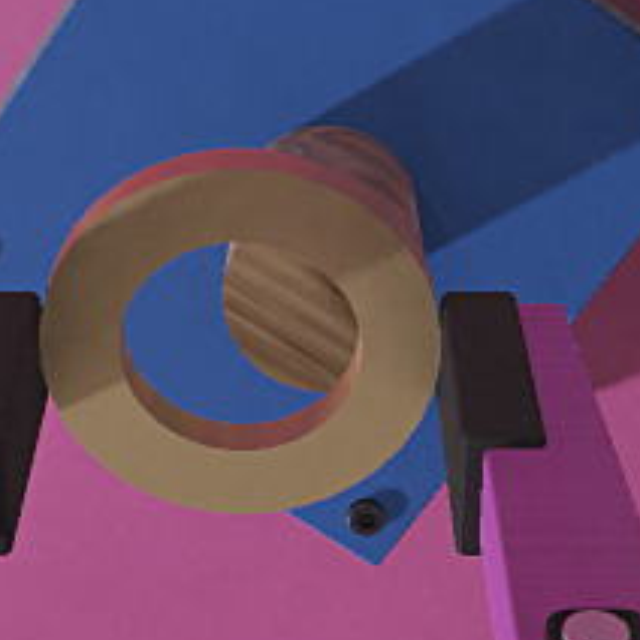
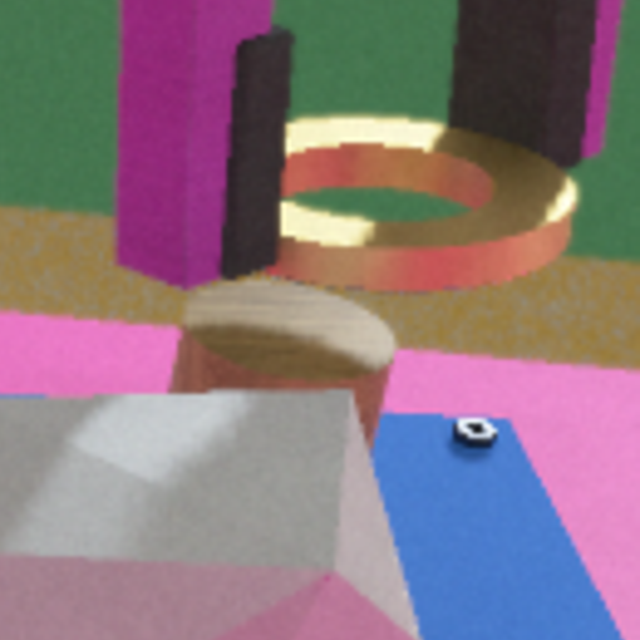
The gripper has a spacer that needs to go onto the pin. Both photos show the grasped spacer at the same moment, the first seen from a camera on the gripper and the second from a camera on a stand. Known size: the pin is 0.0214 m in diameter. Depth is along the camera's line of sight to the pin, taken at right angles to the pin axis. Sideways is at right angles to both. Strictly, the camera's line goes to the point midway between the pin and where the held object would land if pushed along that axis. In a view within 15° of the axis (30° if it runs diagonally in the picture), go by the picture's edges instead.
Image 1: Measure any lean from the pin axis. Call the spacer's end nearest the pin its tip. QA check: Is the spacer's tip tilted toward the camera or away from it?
The tip is tilted 8° toward the camera.
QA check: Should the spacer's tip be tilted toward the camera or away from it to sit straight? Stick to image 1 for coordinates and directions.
The tip should be tilted 8° away from the camera.
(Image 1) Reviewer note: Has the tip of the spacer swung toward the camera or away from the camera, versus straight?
The tip has swung 8° toward the camera.
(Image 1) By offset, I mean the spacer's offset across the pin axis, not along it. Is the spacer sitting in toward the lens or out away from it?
in
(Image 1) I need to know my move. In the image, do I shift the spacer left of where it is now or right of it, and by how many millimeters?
Right of it, 8.2 mm
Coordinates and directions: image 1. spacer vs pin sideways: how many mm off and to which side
8.2 mm, left
